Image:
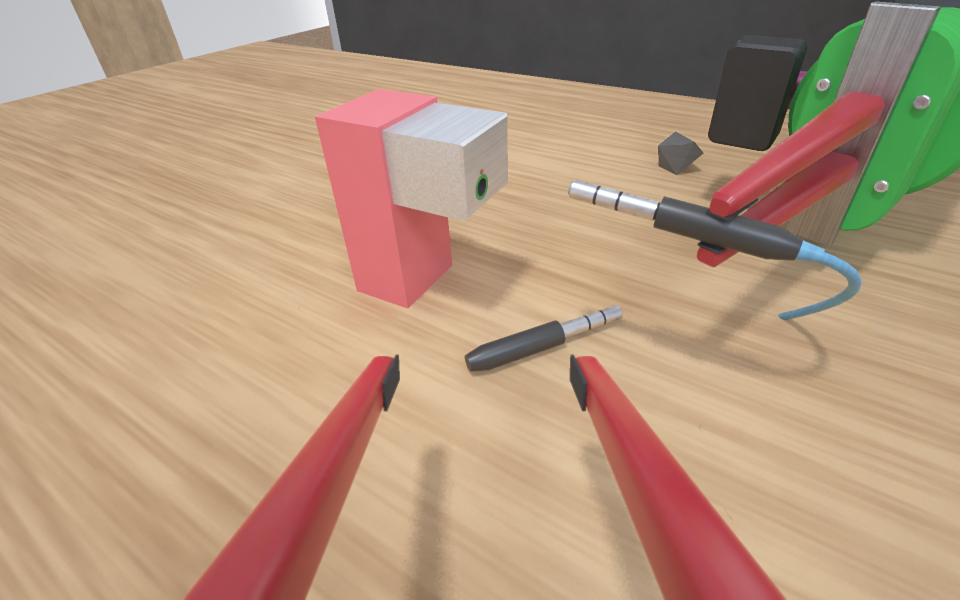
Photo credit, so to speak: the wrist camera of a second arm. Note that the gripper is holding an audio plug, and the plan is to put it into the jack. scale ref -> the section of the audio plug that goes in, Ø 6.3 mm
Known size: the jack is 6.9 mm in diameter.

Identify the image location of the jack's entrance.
[481, 187]
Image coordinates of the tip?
[570, 188]
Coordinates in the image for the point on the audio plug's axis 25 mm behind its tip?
[643, 207]
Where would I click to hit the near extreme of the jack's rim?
[477, 186]
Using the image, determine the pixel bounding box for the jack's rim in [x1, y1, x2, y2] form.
[477, 177, 486, 196]
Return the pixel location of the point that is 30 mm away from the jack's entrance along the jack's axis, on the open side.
[556, 202]
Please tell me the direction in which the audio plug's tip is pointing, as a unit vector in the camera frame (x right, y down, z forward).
[-0.88, -0.33, 0.35]
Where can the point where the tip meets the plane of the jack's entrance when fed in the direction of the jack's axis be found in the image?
[480, 170]
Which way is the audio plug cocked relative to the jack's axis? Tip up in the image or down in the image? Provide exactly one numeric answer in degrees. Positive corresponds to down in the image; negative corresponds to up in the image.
-3.8
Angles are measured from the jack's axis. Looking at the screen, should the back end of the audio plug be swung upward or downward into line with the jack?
upward
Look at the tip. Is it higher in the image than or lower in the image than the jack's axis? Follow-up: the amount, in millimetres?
5.8 mm higher
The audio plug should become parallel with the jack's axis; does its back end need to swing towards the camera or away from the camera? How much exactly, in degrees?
2.0 degrees towards
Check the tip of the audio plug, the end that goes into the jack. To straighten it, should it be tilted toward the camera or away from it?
Away from it
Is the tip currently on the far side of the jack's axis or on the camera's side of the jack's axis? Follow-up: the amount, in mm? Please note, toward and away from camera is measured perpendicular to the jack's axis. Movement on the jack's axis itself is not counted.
3.7 mm to the camera's side
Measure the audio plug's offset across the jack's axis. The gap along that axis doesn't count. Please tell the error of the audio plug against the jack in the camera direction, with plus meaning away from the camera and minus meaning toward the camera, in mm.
-3.7 mm
